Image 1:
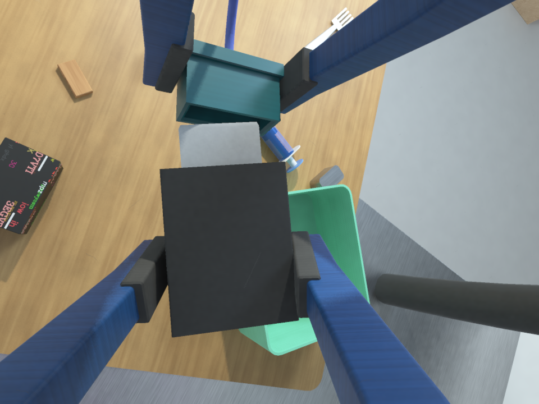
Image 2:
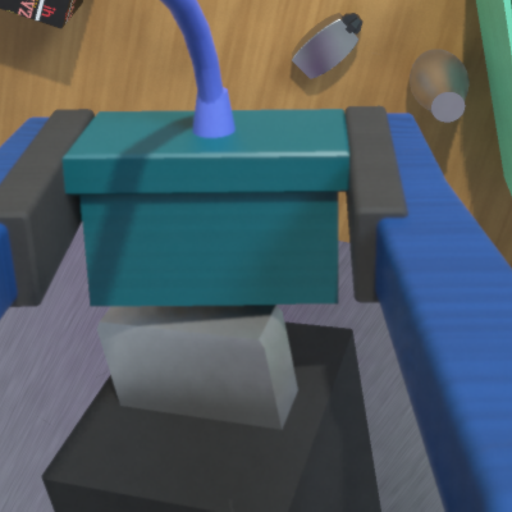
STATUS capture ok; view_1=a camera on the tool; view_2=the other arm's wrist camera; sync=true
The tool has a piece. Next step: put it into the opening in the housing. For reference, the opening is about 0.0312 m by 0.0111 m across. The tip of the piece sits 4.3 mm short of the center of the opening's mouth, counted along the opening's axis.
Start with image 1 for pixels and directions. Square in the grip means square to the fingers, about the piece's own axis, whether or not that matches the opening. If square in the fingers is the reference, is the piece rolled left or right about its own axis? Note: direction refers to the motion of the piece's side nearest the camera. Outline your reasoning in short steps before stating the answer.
Across its tip, its midline runs from [181, 127] to [255, 124]
Square in the fingers, that would run from [182, 129] to [255, 123]
So it's rolled about 9° right
Final answer: right

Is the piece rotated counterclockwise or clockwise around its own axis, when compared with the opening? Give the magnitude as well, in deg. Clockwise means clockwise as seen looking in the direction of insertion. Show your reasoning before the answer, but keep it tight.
Across its tip, its midline runs from [181, 127] to [255, 124]
Matched to the opening, that would run from [182, 124] to [252, 127]
So it's rolled about 18° counterclockwise
Final answer: counterclockwise, 18°

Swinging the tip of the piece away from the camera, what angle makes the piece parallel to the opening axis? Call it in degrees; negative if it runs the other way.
+10

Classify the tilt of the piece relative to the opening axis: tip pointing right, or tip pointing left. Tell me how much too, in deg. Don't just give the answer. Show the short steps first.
Tip at [218, 126]
50 mm back along its center line: [230, 265]
If it were straight, that would be at [218, 267]
The difference has a component of 11.9 px right
At about 2.95 px/mm, that's 11.9 / 2.95 = 4.0 mm
Its tail end leans asin(4.0 / 50) = 5° that way, so its tip points left
Final answer: left, 5°

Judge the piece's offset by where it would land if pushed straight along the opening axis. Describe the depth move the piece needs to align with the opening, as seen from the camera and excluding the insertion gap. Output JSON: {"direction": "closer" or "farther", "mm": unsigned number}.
{"direction": "farther", "mm": 4.6}

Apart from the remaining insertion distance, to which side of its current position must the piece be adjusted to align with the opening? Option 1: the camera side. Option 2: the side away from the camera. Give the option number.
2

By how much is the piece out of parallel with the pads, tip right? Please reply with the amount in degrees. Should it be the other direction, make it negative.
-3
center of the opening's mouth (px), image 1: [228, 121]
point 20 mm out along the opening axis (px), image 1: [228, 171]
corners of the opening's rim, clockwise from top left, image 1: [191, 106], [272, 122], [260, 133], [183, 119]
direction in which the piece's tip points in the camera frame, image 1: [-0.08, -1.00, 0.04]
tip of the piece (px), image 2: [187, 313]
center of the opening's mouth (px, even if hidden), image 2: [220, 276]
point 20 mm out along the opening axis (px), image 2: [225, 388]
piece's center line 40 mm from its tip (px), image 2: [234, 498]
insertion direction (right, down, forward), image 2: [-0.01, -0.97, -0.26]
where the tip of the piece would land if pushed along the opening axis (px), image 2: [185, 288]
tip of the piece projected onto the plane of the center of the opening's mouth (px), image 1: [218, 115]
